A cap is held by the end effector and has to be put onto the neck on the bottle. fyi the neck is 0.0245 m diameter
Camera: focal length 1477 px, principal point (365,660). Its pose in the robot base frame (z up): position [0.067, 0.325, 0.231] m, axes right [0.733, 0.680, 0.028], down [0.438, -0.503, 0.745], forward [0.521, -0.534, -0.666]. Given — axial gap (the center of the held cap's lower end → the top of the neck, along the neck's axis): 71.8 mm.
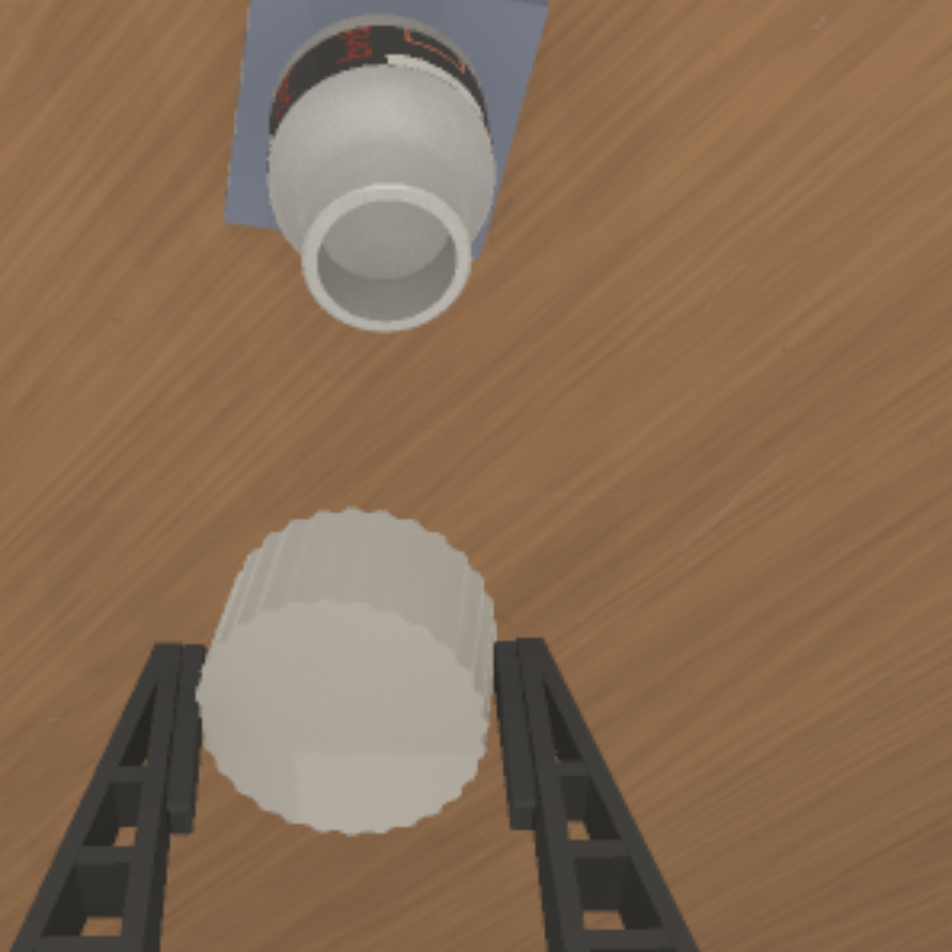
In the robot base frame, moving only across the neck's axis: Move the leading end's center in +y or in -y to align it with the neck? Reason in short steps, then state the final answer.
Move right ≈ 5.4 mm, along [0.70, 0.71, 0.00]
Move away from the camera ≈ 0.8 mm, along [0.71, -0.70, 0.00]
y: 5.4 × 0.71 + 0.8 × -0.7 = 3.3 mm
So: +y

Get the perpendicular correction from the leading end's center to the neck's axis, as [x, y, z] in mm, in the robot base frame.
[4.4, 3.3, 0.0]

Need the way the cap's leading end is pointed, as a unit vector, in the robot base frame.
[0.26, -0.06, -0.96]

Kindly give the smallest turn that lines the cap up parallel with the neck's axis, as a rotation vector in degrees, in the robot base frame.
[4, 15, 0]

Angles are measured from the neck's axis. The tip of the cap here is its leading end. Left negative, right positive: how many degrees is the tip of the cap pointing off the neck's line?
8°

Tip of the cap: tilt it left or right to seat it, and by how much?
Left by 8°

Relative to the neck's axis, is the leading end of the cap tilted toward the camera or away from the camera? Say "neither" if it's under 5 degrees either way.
Away

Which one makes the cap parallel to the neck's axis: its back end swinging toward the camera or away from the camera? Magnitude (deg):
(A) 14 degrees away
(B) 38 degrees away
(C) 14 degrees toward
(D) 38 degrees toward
A
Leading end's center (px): (362,626)
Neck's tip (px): (387,263)
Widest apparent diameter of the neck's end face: 164 px
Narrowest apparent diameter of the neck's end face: 141 px
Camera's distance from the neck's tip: 21.9 cm
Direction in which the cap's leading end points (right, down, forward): [0.12, -0.57, 0.81]
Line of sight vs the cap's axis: 34 degrees
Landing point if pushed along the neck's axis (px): (349,260)
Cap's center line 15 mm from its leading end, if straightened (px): (366,731)
